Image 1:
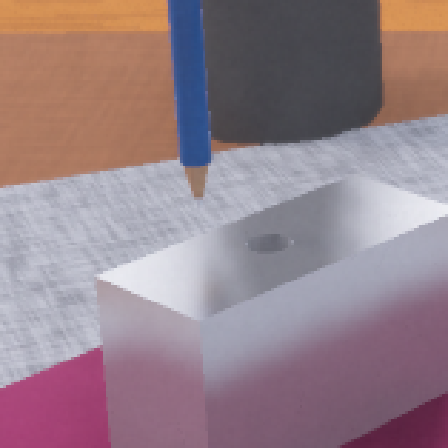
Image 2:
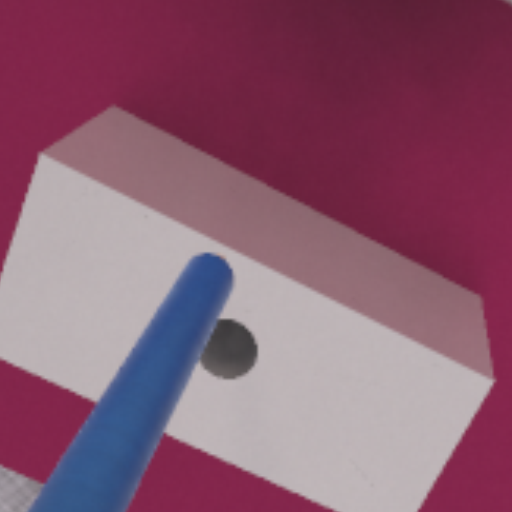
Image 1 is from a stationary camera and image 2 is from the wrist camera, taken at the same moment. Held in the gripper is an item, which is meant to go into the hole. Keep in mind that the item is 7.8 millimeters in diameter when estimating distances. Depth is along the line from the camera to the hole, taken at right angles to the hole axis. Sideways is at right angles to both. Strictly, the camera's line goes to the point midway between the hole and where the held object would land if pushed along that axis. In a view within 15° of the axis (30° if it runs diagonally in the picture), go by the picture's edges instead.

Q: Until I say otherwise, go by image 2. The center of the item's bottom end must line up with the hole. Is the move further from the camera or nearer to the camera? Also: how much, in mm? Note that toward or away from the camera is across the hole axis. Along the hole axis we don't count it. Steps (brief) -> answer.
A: Image 2: leading end at [221, 256], hole at [226, 349]
Image 1: leading end at [199, 208], hole at [269, 243]
Let g be the gap along the axis, d the offset away from image 2's camera, and s the offset to the right in image 2
s ≈ -7.4 mm
In image 2 it looks -13.3 mm out along the axis: 0.38 g + 0.92 d + 0.05 s = -13.3
In image 1 it looks 9.3 mm out along the axis: 0.92 g - 0.31 d + 0.25 s = 9.3
Solving: g = 6.5 mm, d = -16.7 mm
Answer: 16.7 mm further
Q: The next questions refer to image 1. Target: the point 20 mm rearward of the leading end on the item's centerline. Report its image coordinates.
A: [193, 131]
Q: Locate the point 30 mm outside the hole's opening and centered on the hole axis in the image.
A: [262, 125]
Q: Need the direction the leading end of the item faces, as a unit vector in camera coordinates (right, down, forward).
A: [0.02, 0.92, 0.39]
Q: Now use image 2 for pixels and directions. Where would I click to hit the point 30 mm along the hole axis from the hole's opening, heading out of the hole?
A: [196, 418]
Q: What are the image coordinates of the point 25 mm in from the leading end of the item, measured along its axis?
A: [194, 304]
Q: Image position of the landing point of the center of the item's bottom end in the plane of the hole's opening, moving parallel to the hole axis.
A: [227, 245]
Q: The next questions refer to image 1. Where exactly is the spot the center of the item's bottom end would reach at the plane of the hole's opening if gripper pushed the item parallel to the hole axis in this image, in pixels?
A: [201, 233]
